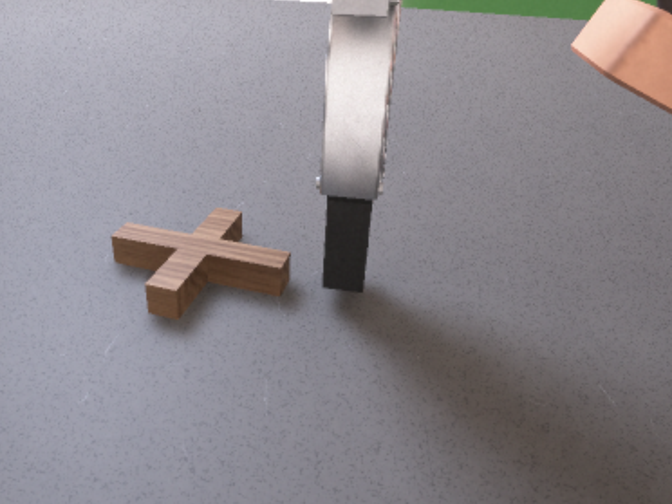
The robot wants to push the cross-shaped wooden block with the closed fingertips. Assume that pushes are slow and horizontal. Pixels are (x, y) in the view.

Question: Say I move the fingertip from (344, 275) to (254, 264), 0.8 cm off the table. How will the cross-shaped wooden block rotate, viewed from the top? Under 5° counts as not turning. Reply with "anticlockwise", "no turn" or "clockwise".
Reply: no turn
